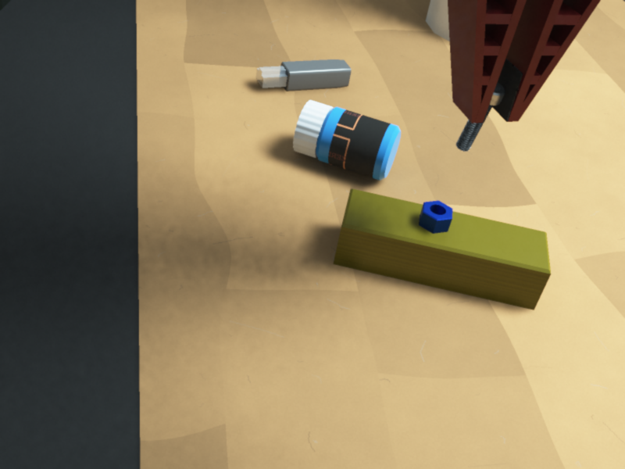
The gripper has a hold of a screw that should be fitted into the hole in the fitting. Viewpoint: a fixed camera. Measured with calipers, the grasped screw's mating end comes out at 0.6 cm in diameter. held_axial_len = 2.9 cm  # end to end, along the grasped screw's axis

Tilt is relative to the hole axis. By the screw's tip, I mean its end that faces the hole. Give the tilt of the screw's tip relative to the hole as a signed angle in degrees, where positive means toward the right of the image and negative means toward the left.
-8°
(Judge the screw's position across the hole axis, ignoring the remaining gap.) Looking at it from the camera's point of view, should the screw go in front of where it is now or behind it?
behind
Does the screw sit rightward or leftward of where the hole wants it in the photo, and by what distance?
Rightward, 2 mm
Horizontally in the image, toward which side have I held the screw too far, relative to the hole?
The right.
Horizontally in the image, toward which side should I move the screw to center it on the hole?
The left.
